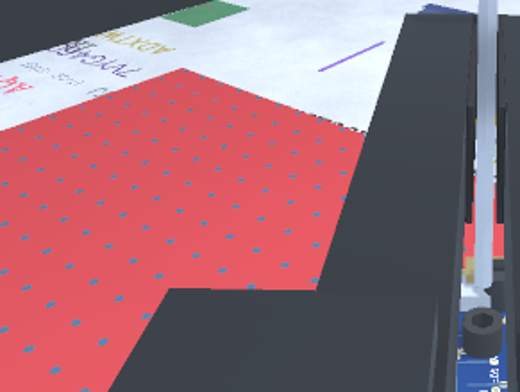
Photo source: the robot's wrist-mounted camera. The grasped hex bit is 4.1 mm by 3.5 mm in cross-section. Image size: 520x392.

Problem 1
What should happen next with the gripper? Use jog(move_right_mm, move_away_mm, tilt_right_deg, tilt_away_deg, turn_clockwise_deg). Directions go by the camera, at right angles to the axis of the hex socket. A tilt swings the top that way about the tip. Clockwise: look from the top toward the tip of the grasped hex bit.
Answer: jog(0.0, -0.1, 0, 0, -3)

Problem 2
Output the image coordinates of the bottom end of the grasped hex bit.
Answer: (483, 283)

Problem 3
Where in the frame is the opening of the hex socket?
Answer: (482, 320)

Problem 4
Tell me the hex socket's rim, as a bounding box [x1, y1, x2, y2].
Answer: [471, 312, 493, 328]

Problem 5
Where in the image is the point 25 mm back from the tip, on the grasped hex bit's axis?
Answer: (485, 172)

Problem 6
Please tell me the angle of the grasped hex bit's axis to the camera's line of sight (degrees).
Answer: 54.4

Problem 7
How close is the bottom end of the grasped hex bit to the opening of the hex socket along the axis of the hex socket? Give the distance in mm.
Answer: 8.6 mm

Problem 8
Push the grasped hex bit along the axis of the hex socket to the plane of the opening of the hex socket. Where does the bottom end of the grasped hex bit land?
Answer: (482, 320)

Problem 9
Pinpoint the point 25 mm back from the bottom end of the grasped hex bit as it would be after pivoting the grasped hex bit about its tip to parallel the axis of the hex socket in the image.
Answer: (485, 172)

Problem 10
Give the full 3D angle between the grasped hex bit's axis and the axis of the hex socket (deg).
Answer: 0.0
